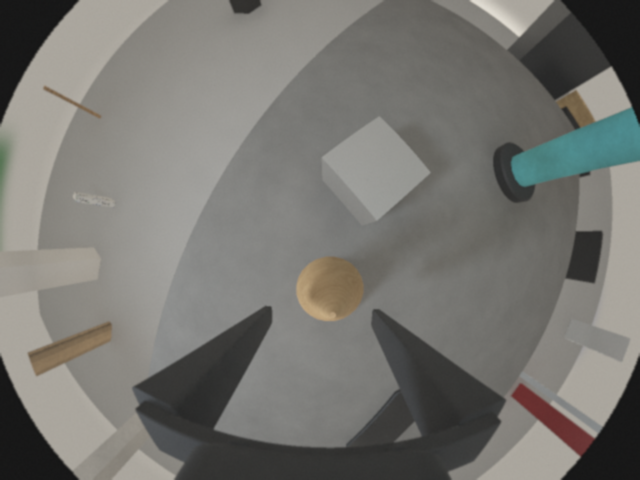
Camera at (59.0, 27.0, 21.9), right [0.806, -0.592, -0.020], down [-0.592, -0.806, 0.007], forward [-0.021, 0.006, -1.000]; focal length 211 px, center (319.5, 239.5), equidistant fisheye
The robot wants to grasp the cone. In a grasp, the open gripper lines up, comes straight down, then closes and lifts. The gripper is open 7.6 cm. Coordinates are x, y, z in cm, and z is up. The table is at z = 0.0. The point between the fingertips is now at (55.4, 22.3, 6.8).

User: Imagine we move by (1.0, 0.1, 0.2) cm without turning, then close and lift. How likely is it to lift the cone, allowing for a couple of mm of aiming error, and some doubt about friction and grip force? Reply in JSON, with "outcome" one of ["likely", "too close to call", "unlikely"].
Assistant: {"outcome": "likely"}
